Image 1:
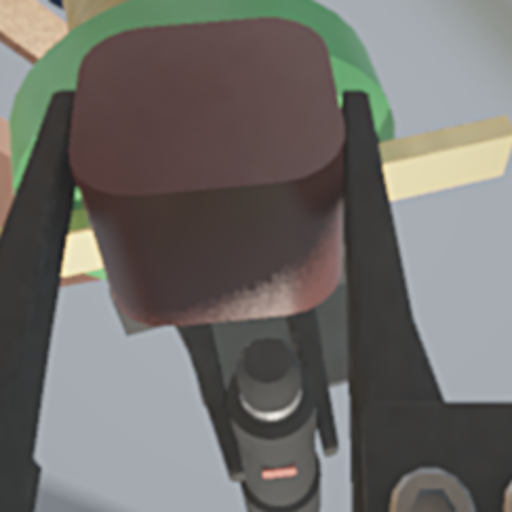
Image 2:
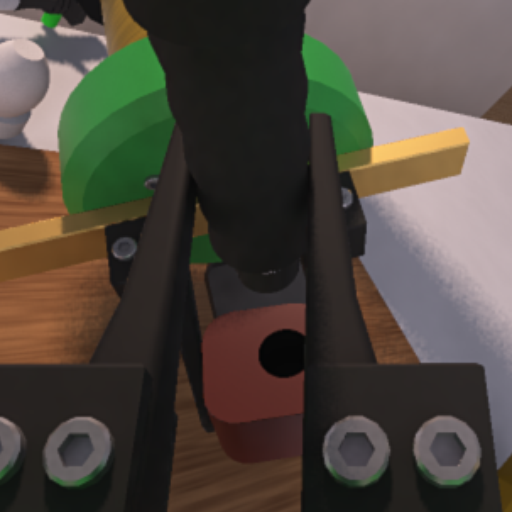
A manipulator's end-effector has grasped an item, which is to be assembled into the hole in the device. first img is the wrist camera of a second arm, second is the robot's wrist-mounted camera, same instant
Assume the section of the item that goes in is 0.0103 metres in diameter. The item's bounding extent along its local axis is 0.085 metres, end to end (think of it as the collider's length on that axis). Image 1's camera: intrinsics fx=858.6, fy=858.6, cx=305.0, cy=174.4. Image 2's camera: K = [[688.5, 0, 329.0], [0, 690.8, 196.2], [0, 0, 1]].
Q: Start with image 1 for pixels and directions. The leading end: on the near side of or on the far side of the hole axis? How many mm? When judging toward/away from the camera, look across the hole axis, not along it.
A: Far side, 5.8 mm

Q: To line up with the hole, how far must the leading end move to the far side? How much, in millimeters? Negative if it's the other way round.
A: -5.8

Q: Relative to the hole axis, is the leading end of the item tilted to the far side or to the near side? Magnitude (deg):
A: Near side, 8 degrees

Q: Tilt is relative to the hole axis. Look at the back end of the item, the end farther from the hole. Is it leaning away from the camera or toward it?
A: Away
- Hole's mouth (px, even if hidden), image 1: (257, 234)
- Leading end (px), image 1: (267, 360)
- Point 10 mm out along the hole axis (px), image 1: (262, 284)
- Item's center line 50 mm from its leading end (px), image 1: (278, 458)
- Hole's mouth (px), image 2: (285, 352)
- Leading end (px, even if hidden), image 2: (269, 271)
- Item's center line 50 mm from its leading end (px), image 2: (232, 51)
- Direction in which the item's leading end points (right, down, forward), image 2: [0.00, 0.54, 0.84]
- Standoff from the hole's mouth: 37.7 mm
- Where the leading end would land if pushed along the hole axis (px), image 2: (286, 378)
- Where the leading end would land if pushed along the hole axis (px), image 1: (252, 199)
